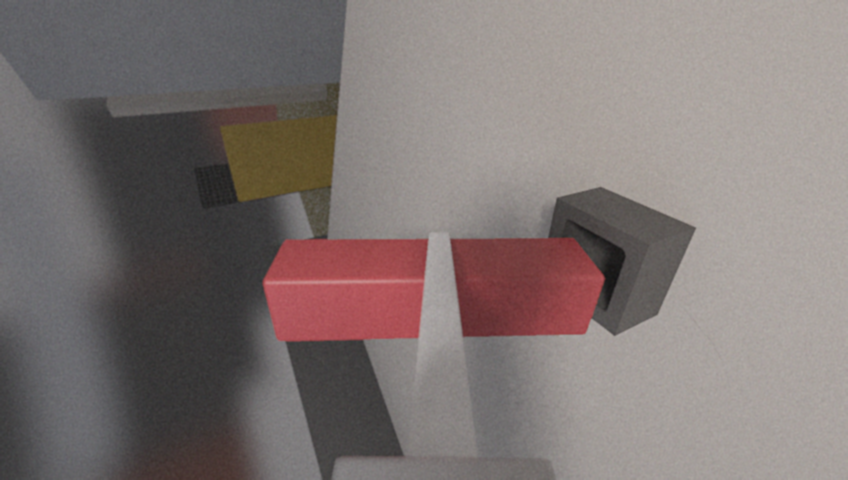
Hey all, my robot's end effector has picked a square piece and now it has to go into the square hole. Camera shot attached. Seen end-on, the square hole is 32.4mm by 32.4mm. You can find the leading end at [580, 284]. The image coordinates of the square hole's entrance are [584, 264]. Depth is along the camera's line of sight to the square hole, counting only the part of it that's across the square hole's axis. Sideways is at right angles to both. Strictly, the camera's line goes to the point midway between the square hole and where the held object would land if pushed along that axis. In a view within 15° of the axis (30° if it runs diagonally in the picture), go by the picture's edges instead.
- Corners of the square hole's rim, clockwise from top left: [565, 218], [626, 252], [604, 313], [552, 274]
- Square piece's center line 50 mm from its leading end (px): [467, 286]
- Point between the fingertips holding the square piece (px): [439, 270]
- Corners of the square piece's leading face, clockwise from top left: [574, 239], [605, 277], [586, 333], [561, 290]
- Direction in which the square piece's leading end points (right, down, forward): [1.00, -0.01, 0.06]
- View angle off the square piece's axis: 64°
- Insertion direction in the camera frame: [0.88, -0.23, 0.41]
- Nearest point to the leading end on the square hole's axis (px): [571, 269]
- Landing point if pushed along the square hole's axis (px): [593, 279]
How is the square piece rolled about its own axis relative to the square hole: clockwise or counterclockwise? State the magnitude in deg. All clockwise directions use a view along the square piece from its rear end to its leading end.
0°
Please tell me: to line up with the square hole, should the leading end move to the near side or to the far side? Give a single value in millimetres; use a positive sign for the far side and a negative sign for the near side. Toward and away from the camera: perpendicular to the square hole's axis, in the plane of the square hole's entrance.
1.0
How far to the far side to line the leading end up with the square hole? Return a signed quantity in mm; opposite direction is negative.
1.0
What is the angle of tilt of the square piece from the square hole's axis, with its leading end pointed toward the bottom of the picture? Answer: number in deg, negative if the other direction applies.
19
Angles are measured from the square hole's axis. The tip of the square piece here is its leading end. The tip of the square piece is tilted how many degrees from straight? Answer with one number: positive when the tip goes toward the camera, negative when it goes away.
+17°
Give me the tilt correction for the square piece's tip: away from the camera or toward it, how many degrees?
Away from the camera, 17°
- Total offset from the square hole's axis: 7.7 mm
